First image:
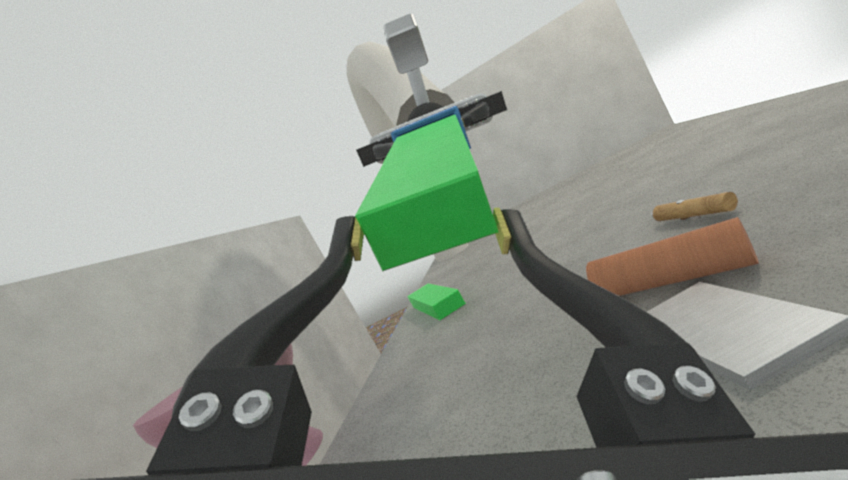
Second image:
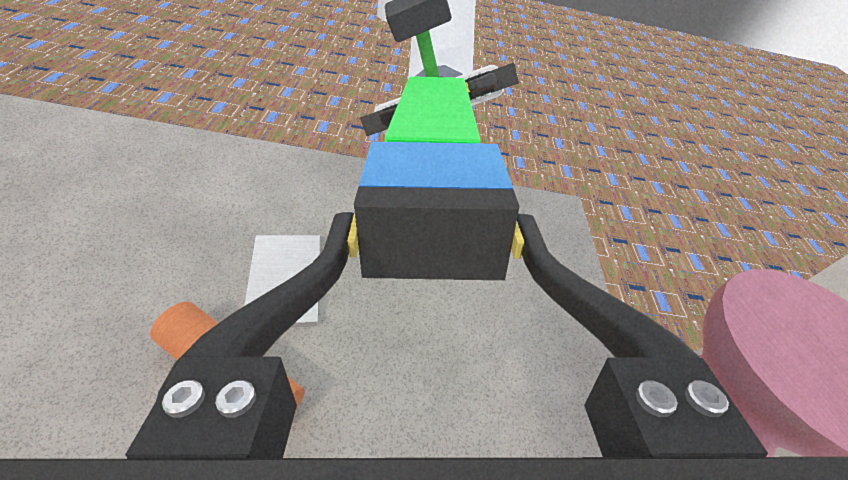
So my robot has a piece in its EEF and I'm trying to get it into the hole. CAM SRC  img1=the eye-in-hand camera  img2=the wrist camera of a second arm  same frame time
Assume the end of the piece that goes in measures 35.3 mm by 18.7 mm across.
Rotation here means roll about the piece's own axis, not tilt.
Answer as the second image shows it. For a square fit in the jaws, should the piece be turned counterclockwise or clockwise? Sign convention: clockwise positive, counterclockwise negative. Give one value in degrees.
-19.6
